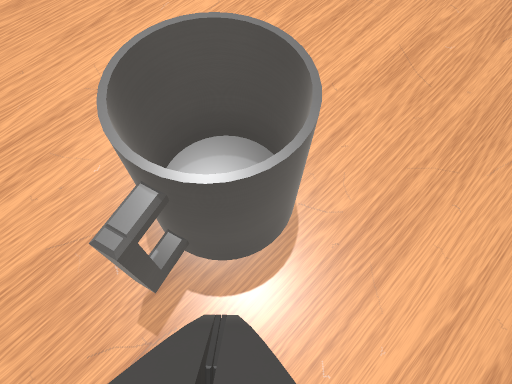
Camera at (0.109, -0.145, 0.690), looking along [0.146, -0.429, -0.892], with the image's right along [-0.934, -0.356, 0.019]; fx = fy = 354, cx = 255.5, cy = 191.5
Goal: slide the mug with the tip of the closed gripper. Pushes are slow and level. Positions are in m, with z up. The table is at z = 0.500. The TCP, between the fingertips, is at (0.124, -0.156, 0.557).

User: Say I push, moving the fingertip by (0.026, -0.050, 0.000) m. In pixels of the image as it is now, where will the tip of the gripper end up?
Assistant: (211, 183)

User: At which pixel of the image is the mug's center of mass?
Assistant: (214, 167)

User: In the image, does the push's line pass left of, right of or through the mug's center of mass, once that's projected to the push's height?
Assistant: Through it

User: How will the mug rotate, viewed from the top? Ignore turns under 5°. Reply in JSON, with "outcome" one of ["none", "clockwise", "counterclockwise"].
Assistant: {"outcome": "none"}

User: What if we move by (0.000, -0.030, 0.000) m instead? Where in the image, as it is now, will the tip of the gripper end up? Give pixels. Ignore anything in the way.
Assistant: (252, 246)

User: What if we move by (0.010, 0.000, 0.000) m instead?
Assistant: (194, 312)
